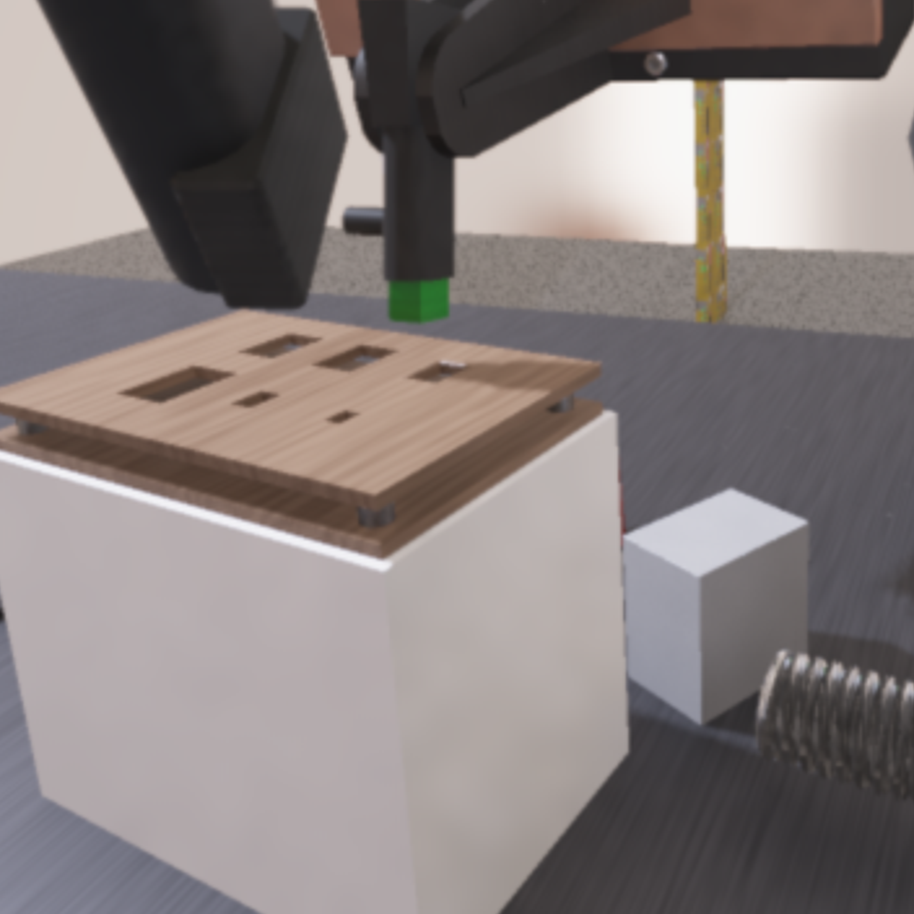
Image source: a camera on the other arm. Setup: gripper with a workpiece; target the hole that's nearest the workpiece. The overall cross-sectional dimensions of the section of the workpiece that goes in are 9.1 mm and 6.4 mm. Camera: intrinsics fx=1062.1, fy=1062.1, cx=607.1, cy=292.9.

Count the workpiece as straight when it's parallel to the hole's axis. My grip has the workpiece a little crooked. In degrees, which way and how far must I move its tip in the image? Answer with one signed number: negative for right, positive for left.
-5°
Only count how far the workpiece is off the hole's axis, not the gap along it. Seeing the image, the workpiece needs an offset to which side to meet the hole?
The right
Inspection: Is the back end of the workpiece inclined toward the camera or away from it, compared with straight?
The back end is inclined 7° away from the camera.
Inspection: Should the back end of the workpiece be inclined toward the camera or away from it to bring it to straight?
The back end should be inclined 7° toward the camera.
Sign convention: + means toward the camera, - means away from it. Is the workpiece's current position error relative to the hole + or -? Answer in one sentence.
The error is -.
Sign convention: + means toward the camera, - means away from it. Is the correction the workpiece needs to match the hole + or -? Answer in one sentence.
The correction is +.
